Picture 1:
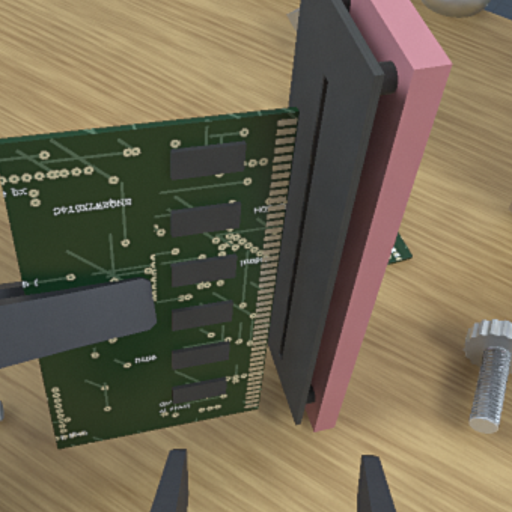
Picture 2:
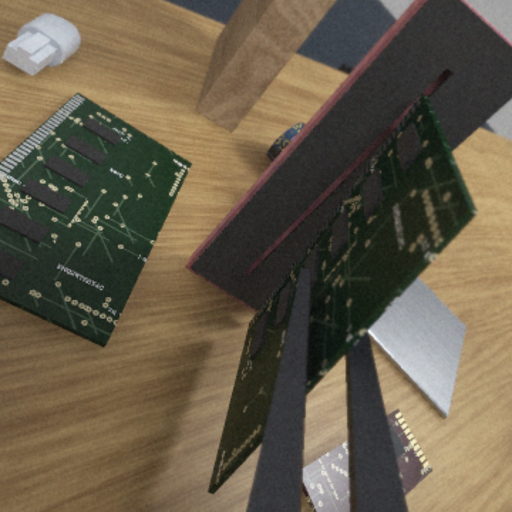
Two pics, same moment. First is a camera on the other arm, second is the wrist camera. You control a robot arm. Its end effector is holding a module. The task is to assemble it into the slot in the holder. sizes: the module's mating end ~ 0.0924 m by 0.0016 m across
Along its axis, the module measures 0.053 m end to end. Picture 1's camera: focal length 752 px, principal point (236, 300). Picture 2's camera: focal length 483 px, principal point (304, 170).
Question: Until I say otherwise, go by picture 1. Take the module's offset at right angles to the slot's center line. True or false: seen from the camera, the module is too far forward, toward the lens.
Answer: False
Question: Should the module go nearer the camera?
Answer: Yes
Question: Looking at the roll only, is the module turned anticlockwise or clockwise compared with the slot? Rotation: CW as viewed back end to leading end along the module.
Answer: Anticlockwise
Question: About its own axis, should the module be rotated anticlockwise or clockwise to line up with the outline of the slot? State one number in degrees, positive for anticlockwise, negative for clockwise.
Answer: -7
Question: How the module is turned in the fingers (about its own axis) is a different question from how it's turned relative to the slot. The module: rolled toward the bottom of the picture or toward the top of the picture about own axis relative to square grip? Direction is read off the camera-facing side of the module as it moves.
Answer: Down
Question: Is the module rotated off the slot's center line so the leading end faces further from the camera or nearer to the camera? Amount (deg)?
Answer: 3° further
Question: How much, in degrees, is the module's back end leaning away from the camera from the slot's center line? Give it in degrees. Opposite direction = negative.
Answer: -3
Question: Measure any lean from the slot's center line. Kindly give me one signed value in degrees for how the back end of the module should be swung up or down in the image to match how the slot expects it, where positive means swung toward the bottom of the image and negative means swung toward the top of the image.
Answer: +2°
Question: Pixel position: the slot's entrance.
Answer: (297, 249)
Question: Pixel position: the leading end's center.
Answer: (274, 287)
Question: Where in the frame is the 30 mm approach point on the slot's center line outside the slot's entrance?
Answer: (164, 274)
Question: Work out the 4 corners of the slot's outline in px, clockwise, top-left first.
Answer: (322, 83), (326, 91), (282, 356), (279, 350)
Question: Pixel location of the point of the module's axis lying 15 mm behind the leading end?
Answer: (209, 298)
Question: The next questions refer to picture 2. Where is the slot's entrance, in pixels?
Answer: (330, 190)
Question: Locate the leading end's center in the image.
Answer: (325, 225)
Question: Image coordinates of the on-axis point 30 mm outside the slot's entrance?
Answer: (320, 259)
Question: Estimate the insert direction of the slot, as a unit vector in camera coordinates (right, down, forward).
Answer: [0.12, -0.50, 0.86]
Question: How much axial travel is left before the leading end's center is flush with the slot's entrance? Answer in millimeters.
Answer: 6.2 mm
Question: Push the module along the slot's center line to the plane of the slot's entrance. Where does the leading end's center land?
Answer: (327, 212)
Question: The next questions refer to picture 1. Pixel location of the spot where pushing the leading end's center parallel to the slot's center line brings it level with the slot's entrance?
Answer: (300, 282)
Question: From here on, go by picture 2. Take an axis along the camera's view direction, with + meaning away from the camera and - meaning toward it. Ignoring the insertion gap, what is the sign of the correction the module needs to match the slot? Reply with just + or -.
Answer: -
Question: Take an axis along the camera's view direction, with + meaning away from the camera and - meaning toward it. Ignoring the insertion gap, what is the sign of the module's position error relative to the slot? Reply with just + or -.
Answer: +
